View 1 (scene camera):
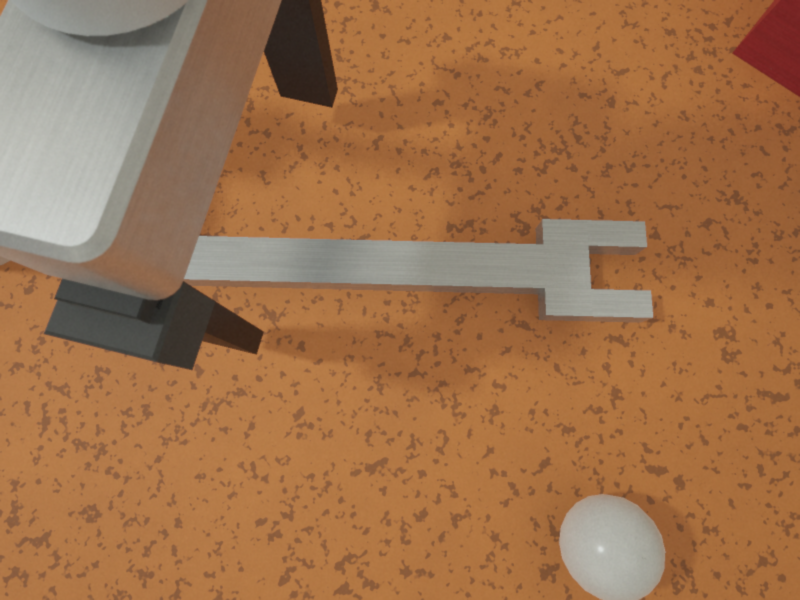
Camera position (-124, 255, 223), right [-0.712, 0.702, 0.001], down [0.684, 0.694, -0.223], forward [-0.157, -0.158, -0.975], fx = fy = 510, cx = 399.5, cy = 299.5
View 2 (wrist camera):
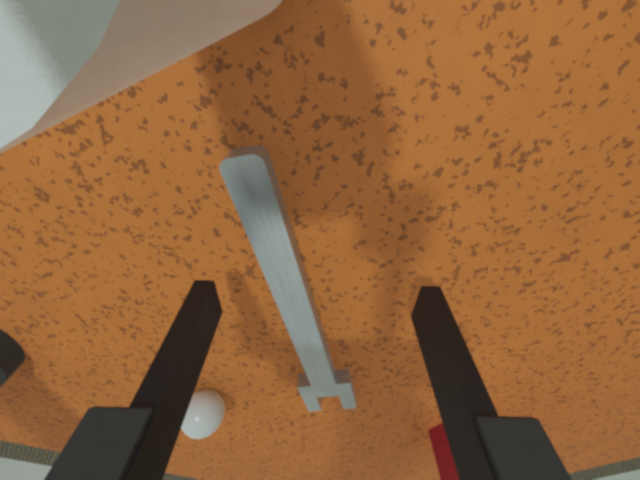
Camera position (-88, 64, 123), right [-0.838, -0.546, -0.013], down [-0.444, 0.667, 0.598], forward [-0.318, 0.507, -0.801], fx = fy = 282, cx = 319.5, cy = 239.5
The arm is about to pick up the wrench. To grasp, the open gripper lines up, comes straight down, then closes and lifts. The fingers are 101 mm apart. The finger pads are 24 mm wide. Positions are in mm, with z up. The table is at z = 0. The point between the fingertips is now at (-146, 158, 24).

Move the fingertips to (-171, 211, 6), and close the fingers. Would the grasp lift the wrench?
Yes

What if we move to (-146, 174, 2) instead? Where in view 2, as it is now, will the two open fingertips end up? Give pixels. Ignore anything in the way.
(220, 282) and (387, 286)
